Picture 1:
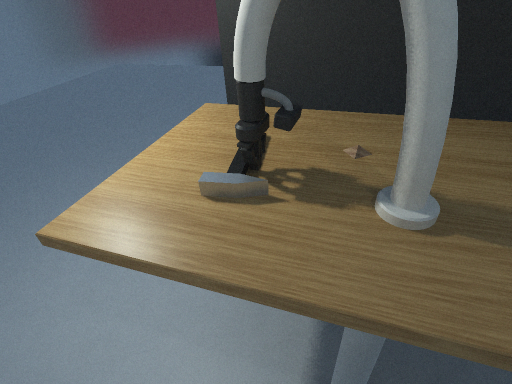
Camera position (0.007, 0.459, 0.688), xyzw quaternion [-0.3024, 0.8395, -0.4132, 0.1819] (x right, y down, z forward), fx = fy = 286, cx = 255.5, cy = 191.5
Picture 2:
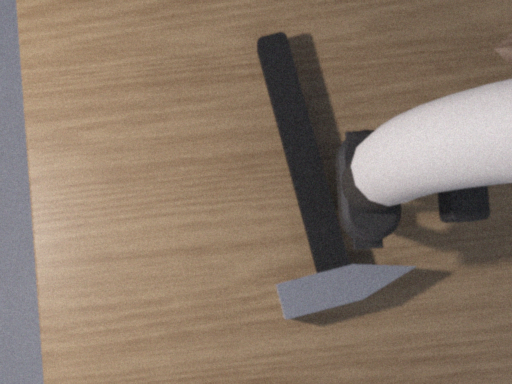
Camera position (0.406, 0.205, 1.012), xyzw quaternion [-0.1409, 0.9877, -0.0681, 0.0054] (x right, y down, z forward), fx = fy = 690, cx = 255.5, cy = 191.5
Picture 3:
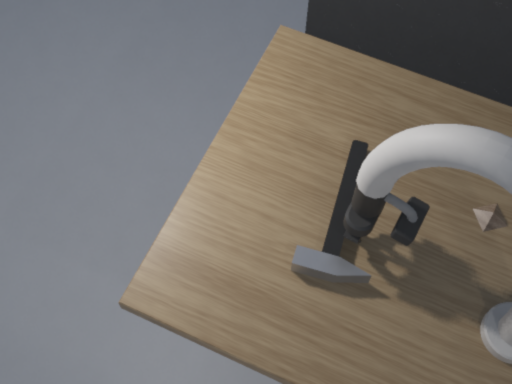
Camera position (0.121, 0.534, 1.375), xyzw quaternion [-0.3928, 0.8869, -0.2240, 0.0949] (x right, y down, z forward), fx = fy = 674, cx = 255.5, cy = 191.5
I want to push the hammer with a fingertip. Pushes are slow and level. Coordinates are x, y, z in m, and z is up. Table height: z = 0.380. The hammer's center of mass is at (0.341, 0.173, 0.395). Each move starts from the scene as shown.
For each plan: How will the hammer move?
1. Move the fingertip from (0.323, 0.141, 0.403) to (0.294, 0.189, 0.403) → It slides, and turns clockwise by about 35° (seen from above).
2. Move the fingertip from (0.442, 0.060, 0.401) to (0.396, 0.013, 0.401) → It slides, and turns clockwise by about 15° (seen from above).
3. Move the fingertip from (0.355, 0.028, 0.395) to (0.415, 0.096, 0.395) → It slides, and turns counterclockwise by about 25° (seen from above).
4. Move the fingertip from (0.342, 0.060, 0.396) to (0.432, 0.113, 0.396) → It slides, and turns counterclockwise by about 35° (seen from above).
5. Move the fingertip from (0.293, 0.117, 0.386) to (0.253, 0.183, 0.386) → It slides, and turns clockwise by about 35° (seen from above).
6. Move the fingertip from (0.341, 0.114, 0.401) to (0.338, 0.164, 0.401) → It slides, and turns counterclockwise by about 15° (seen from above).
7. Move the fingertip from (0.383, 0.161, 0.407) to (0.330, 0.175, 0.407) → It slides along with almost no turn.
